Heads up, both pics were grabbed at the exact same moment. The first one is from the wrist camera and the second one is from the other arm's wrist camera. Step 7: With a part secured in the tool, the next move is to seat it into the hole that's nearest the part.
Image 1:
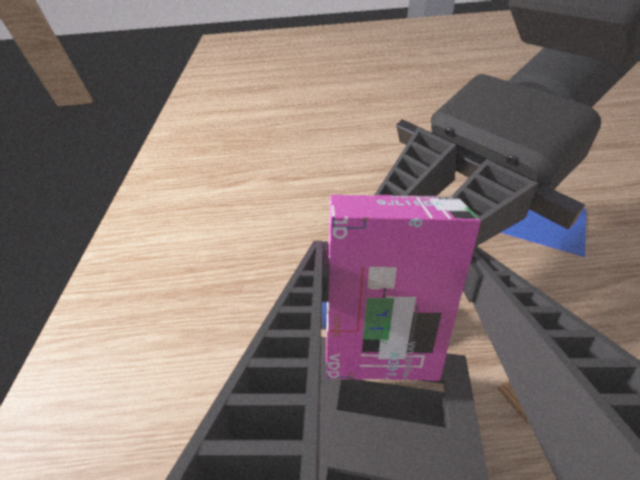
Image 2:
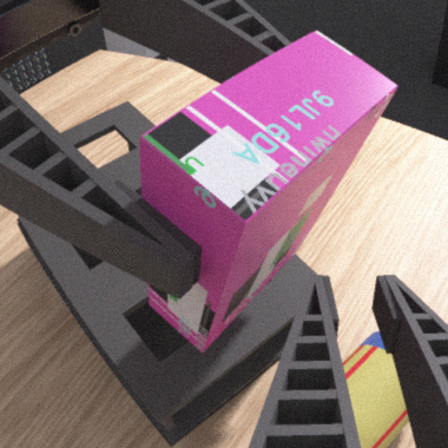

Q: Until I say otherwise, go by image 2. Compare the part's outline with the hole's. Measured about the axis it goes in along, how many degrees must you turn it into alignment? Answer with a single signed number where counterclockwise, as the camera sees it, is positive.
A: -10 degrees
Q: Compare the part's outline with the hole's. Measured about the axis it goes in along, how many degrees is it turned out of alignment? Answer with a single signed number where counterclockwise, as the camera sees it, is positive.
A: +10 degrees
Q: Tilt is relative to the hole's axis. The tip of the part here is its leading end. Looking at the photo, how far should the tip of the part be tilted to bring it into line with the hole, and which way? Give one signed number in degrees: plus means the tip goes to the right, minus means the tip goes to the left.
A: 6°
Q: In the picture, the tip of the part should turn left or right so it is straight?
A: right
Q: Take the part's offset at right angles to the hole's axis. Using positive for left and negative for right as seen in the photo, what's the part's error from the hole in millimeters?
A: -9.0 mm
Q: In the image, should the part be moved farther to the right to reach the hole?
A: No
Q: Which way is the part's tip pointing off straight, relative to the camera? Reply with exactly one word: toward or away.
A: away
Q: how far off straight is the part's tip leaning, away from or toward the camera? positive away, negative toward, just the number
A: +8°
